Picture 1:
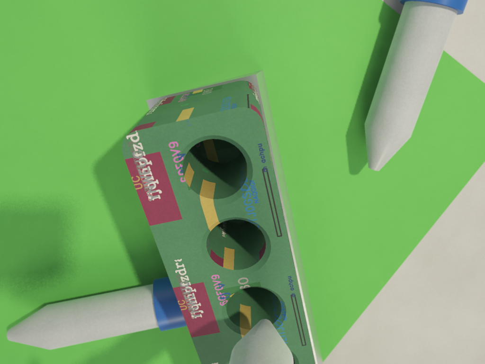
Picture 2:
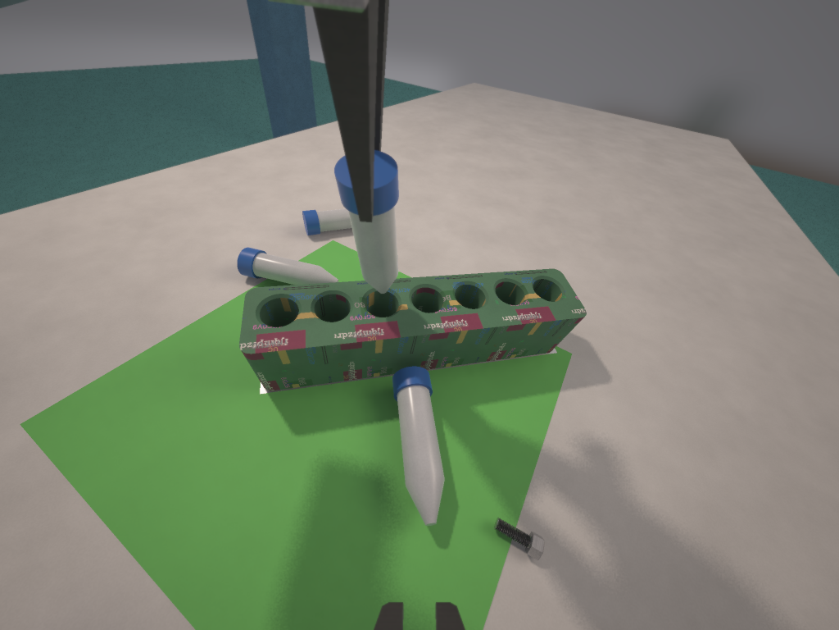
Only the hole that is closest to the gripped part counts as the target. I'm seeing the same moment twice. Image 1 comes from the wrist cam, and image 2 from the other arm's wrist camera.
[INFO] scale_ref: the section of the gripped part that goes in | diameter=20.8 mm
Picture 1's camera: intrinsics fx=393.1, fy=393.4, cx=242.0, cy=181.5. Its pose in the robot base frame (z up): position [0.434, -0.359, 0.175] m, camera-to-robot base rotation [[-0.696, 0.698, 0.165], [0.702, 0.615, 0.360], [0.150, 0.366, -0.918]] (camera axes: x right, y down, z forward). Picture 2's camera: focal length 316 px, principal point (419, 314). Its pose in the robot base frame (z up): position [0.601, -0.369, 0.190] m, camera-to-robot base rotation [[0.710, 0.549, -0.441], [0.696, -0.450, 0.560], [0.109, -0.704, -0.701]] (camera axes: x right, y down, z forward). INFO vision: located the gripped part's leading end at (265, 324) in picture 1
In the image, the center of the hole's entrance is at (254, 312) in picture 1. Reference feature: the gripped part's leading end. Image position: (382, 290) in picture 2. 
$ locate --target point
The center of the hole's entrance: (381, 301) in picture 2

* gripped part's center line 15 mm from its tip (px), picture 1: (262, 352)
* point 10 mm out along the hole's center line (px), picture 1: (254, 331)
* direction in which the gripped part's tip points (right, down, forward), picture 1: [0.11, -0.29, 0.95]
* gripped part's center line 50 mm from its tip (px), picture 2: (374, 231)
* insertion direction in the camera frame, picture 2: [-0.14, 0.59, 0.80]
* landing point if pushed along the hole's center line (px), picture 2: (382, 297)
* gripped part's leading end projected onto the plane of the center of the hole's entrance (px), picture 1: (264, 312)
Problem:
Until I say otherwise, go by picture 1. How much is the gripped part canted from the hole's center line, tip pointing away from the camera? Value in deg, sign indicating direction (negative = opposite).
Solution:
7.3
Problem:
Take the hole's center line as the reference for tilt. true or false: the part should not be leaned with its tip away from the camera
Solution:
true
